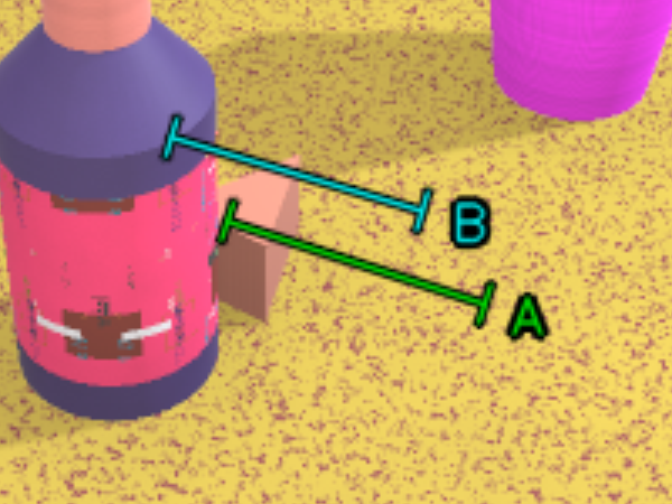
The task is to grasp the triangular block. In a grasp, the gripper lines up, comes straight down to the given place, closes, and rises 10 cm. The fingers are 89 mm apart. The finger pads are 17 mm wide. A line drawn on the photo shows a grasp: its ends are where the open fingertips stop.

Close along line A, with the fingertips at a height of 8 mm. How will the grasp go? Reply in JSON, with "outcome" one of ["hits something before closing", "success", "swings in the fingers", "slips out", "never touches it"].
{"outcome": "success"}
